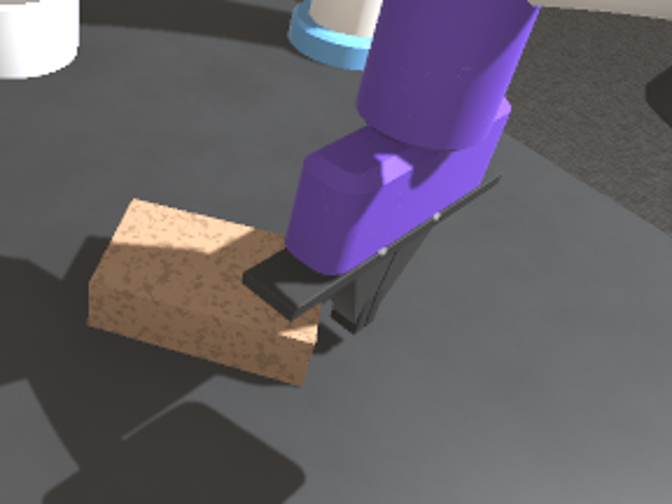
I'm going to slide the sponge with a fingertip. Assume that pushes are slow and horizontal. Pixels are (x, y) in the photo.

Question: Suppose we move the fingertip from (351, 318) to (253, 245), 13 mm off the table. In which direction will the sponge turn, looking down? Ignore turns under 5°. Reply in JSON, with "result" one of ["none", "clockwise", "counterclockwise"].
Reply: {"result": "counterclockwise"}
